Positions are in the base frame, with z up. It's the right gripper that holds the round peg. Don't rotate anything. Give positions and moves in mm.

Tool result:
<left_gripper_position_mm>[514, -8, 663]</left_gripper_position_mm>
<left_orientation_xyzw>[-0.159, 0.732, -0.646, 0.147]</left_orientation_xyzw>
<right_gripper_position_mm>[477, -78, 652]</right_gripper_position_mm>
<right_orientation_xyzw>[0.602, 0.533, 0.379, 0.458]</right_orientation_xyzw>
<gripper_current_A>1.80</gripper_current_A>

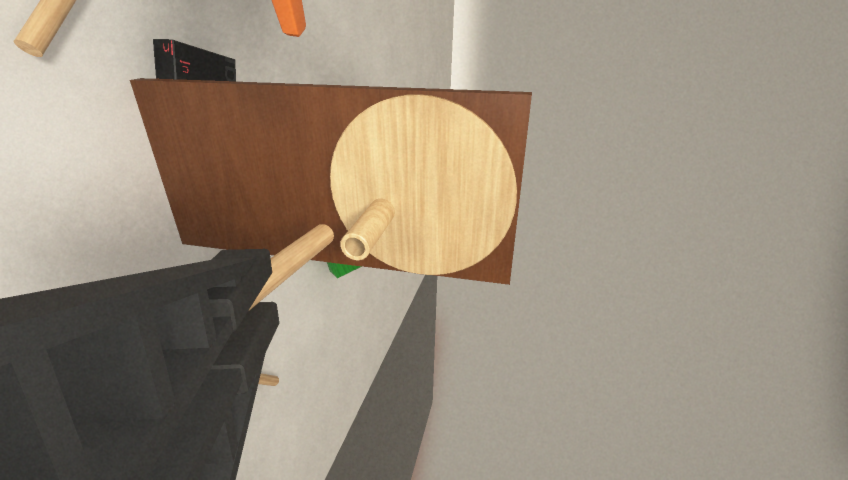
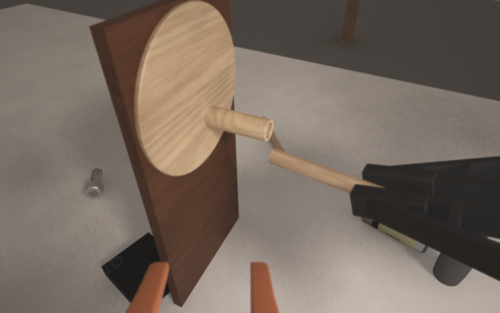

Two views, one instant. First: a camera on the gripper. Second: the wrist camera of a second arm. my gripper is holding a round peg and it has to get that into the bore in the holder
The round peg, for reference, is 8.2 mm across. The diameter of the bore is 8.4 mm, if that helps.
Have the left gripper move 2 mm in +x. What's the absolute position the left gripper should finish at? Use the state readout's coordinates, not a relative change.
[516, -8, 663]
